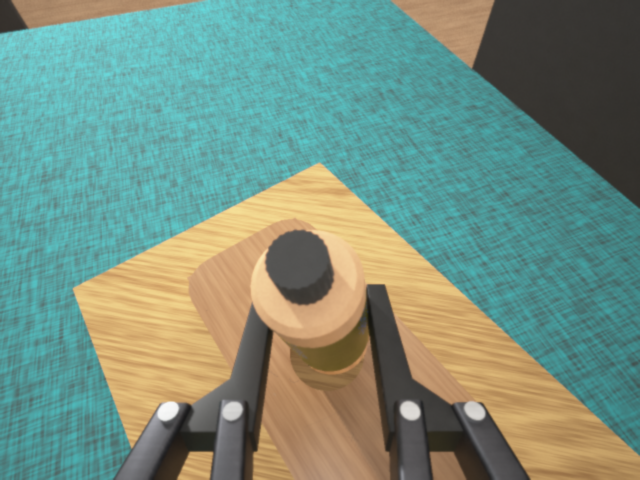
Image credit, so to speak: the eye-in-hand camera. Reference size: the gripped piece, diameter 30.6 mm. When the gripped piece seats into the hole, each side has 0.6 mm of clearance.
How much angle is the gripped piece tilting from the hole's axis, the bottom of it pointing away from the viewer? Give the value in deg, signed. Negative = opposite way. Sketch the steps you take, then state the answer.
Bottom at (332, 336)
50 mm back along its center line: (314, 298)
If it were straight, that would be at (334, 275)
The difference has a component of 21.2 px toward the viewer
At about 2.9 px/mm, that's 21.2 / 2.9 = 7.3 mm
Its top leans asin(7.3 / 50) = 8° that way, so its bottom points away from the viewer
Answer: 8
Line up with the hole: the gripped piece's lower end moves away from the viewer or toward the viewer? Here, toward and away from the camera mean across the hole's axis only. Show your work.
Bottom at (332, 336), hole at (327, 351)
Gap along the axis ≈ 6.3 mm
Pushed straight in, it lands at (332, 342)
Its miss has a component of 9.9 px away from the viewer
Scale that way ≈ 2.28 px/mm
Offset = 9.9 / 2.28 = 4.3 mm
Answer: toward
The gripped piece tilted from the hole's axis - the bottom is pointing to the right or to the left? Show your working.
Bottom at (332, 336)
50 mm back along its center line: (314, 298)
If it were straight, that would be at (334, 275)
The difference has a component of 19.2 px to the left
At about 3.28 px/mm, that's 19.2 / 3.28 = 5.9 mm
Its top leans asin(5.9 / 50) = 7° that way, so its bottom points to the right
Answer: right
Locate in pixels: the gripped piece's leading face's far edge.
(332, 306)
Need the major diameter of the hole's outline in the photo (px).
74 px
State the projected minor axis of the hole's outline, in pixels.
73 px
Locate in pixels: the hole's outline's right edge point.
(364, 353)
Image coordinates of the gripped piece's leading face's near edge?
(332, 369)
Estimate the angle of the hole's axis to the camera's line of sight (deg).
19°
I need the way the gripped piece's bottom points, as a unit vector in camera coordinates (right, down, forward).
[0.14, 0.47, 0.87]
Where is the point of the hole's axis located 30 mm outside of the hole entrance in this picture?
(327, 323)
